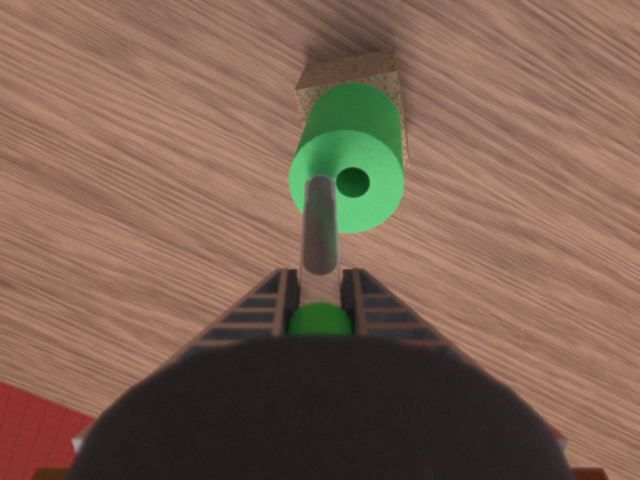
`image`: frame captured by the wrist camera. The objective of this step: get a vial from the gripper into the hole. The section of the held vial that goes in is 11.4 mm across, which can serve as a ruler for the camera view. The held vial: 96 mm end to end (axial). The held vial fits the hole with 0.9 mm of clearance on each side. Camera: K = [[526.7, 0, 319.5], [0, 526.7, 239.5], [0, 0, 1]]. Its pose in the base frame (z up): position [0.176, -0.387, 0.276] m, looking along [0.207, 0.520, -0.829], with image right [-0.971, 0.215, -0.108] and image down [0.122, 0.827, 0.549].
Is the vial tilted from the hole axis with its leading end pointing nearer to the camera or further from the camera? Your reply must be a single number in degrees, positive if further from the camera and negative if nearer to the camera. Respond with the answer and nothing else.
5
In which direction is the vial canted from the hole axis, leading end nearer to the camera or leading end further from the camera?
Further
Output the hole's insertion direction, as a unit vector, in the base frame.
[0.00, 0.00, -1.00]
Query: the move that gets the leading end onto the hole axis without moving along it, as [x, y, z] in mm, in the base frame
[-11.0, 4.4, 0.0]
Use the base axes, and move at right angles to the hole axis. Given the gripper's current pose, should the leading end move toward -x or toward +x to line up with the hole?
-x
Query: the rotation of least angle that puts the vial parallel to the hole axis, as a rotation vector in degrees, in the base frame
[-3, 7, 0]
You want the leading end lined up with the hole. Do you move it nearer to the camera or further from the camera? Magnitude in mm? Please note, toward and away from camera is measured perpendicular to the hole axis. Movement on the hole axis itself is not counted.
Further, 0.3 mm
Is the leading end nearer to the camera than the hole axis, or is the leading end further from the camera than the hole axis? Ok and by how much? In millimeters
Nearer, 0.3 mm
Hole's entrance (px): (352, 182)
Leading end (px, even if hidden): (319, 186)
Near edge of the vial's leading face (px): (321, 173)
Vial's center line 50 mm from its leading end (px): (319, 255)
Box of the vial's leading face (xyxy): [306, 173, 333, 198]
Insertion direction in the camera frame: [0.11, -0.55, 0.83]
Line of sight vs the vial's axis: 23°
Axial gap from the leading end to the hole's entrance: 7.8 mm
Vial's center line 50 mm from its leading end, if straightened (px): (301, 266)
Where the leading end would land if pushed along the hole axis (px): (322, 176)
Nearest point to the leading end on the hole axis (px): (351, 192)
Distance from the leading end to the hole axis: 11.9 mm
